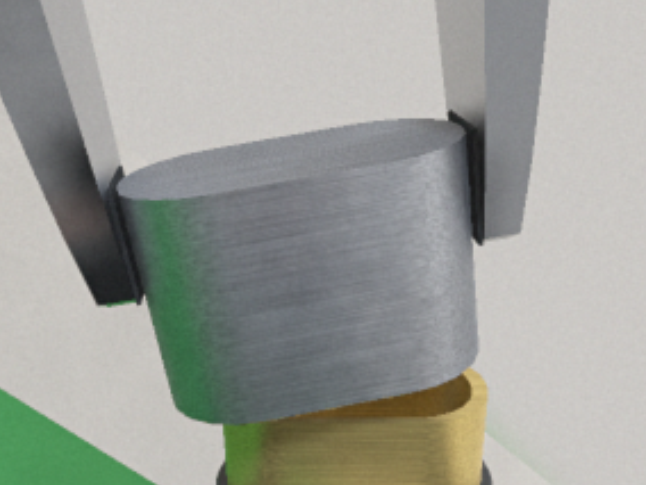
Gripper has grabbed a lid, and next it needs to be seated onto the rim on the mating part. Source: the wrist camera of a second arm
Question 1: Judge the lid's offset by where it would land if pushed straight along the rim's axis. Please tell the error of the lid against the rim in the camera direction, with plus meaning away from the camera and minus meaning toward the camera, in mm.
-4.2 mm
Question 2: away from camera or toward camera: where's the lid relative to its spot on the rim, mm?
toward camera, 4.2 mm
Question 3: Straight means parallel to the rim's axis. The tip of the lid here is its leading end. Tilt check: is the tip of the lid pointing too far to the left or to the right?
right
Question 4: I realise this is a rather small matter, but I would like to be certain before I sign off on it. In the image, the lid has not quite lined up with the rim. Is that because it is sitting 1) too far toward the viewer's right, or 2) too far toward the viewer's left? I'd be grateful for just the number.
2
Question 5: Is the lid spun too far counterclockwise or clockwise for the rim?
Counterclockwise
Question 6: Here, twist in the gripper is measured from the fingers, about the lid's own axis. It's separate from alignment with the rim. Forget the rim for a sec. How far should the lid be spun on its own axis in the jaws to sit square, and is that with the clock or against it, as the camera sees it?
2.2 degrees with the clock
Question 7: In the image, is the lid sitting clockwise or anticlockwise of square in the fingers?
anticlockwise
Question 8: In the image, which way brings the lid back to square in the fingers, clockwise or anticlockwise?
clockwise
